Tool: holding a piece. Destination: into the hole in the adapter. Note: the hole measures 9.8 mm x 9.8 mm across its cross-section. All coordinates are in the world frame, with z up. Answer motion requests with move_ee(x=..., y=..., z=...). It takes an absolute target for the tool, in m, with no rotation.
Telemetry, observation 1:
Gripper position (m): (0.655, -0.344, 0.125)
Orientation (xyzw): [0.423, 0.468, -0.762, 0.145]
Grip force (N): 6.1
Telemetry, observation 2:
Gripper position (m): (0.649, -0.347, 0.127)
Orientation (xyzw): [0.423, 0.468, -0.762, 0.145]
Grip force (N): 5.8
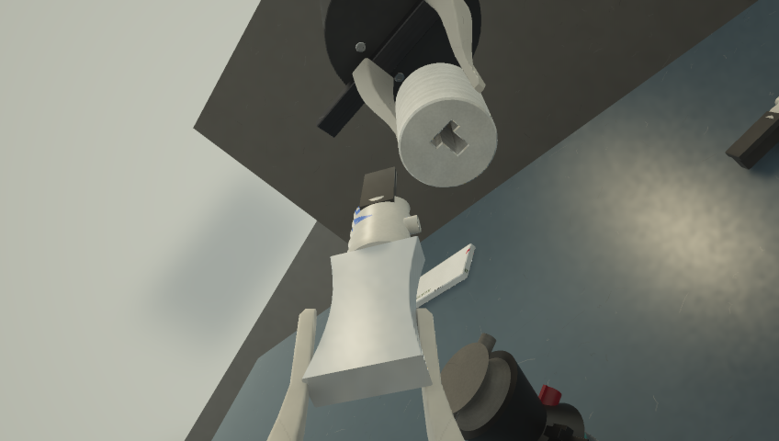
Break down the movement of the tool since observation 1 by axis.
(-0.006, -0.003, 0.002)
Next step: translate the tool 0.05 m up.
move_ee(x=0.649, y=-0.347, z=0.177)
